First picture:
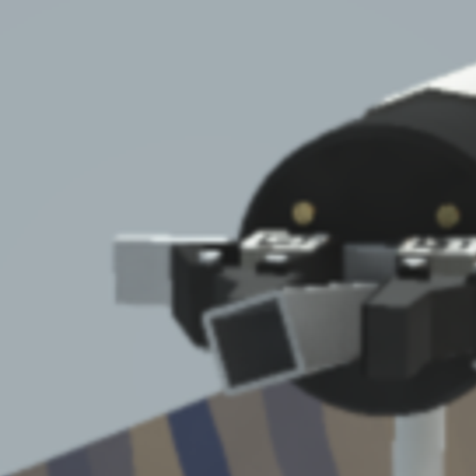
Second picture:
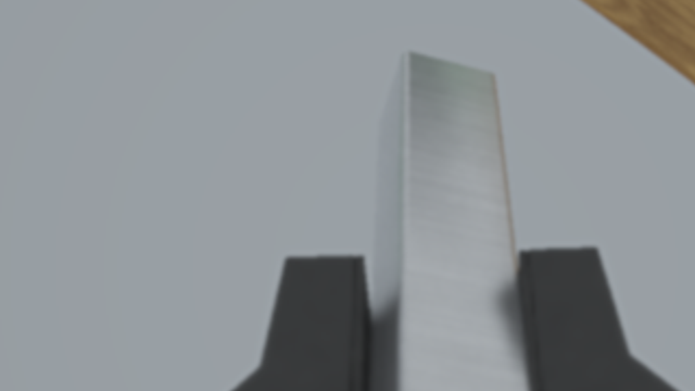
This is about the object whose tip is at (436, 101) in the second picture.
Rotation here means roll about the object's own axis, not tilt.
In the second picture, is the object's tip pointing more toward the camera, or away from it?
away
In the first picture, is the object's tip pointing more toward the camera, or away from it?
toward
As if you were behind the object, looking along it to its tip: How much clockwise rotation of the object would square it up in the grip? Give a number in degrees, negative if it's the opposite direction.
-19
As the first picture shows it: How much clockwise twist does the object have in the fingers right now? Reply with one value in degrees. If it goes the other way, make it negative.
-19
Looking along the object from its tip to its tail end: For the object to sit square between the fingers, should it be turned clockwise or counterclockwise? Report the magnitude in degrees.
clockwise, 19 degrees
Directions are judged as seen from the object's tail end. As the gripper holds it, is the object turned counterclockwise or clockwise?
clockwise
